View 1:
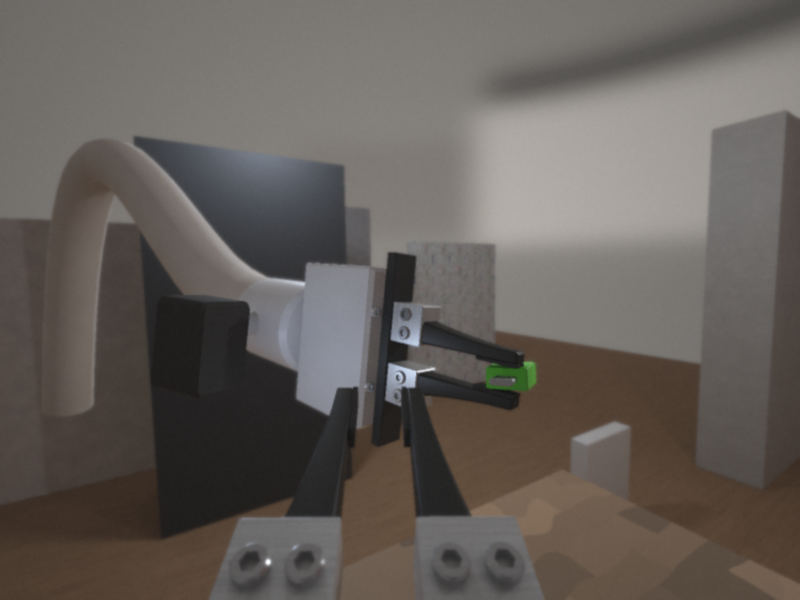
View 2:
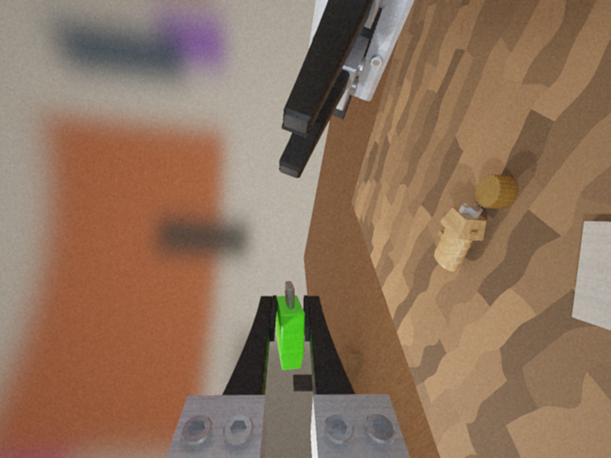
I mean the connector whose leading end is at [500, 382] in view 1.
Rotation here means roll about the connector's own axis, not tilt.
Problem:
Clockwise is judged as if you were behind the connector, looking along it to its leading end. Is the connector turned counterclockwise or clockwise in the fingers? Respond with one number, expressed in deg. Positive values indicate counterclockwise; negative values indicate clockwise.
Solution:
-8.8
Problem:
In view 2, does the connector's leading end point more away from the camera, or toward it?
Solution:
Toward
